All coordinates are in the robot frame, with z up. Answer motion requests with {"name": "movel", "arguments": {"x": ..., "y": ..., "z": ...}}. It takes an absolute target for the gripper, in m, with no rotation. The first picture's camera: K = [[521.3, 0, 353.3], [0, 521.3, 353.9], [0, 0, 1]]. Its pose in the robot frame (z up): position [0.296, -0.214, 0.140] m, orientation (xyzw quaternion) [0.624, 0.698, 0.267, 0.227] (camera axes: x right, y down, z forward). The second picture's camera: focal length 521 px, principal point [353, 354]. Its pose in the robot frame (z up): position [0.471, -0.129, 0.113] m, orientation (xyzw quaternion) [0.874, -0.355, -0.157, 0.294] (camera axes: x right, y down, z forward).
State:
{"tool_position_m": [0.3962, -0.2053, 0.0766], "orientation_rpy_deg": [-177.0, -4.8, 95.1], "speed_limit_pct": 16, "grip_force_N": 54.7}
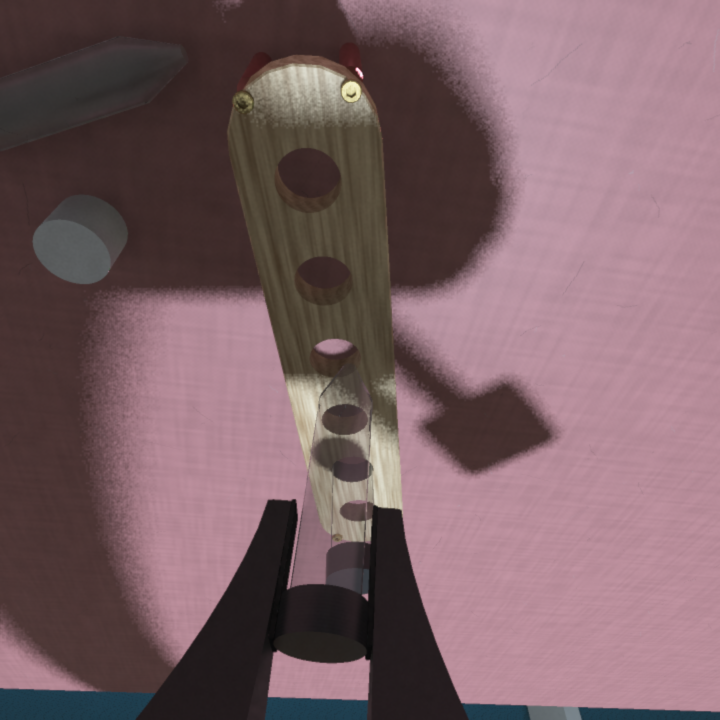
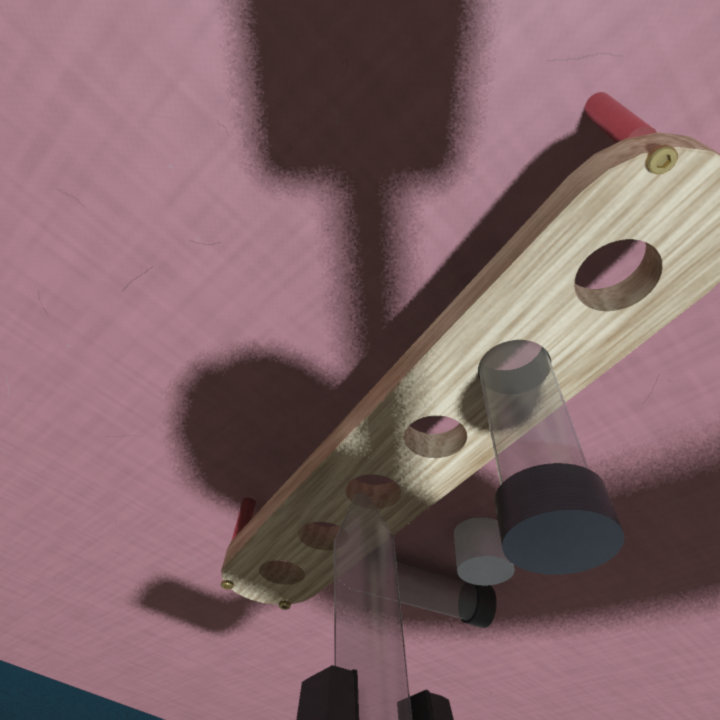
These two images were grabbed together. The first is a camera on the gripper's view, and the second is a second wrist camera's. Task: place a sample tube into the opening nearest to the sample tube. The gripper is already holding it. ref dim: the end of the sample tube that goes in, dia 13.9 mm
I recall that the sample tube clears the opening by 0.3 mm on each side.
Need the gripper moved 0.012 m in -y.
{"name": "movel", "arguments": {"x": 0.3962, "y": -0.2173, "z": 0.0766}}

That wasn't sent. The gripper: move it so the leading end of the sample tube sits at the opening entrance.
{"name": "movel", "arguments": {"x": 0.3964, "y": -0.2092, "z": 0.0732}}
